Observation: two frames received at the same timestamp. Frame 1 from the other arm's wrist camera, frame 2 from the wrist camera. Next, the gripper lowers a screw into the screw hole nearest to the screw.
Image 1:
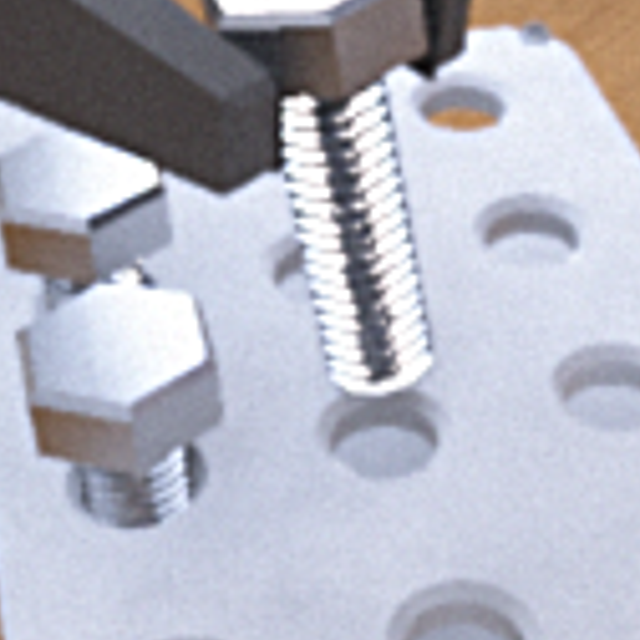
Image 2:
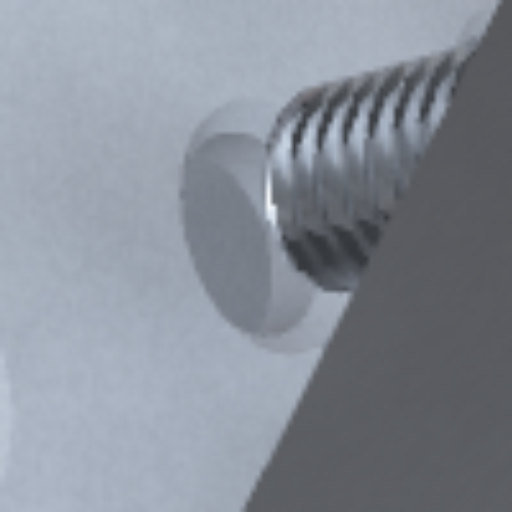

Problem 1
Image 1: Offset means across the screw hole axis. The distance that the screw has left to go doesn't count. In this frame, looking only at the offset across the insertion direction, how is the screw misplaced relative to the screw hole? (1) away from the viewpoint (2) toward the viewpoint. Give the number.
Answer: 1
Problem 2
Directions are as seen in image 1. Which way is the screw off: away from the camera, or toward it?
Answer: away
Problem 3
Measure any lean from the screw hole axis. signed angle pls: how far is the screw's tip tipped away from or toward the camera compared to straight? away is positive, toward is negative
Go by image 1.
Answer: -8°
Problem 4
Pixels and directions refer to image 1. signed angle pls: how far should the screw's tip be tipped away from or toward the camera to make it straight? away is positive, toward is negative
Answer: +8°
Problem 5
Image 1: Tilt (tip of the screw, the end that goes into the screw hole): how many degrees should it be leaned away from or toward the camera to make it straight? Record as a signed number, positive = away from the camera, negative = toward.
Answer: 8°
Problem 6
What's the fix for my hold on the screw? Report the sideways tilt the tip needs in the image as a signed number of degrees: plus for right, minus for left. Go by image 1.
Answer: -9°
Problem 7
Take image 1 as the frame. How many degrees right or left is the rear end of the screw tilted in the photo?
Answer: 9° left.
